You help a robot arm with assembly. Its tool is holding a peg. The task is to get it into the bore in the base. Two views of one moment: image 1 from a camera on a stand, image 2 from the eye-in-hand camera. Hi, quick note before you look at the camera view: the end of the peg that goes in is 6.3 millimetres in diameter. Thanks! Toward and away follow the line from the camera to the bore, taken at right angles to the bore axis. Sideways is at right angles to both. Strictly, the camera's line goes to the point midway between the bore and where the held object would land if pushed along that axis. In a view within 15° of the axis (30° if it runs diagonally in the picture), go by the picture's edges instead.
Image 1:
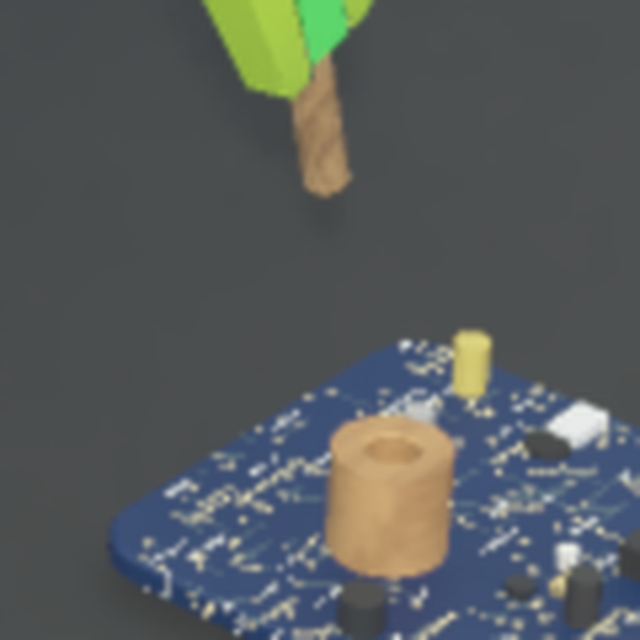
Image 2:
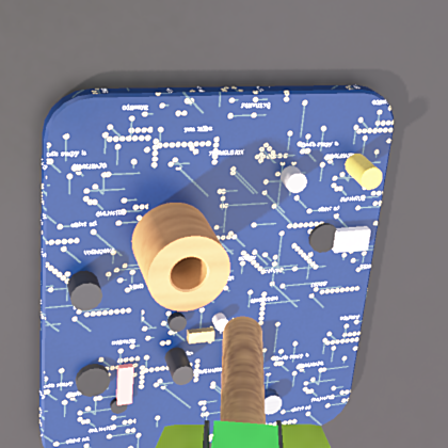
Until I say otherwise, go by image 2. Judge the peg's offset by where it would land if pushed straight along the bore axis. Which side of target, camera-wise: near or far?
Near.

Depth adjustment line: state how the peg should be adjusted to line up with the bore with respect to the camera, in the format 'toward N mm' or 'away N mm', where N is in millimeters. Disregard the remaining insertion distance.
away 12.3 mm

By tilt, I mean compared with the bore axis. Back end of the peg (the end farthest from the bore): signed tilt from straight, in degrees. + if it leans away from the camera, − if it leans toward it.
-7.0°

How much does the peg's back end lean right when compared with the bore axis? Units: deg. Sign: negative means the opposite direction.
-16.5

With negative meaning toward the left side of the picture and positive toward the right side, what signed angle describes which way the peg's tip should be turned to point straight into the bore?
-16.5°
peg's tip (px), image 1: (326, 178)
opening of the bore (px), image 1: (392, 448)
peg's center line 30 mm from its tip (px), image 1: (301, 17)
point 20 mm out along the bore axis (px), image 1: (401, 326)
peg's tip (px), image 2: (242, 332)
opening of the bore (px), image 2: (189, 274)
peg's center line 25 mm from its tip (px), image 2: (242, 442)
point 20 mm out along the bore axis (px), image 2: (216, 328)
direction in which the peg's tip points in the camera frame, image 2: [-0.01, -0.39, 0.92]
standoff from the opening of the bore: 40.0 mm
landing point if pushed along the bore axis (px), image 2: (180, 220)
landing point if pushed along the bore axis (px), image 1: (311, 424)
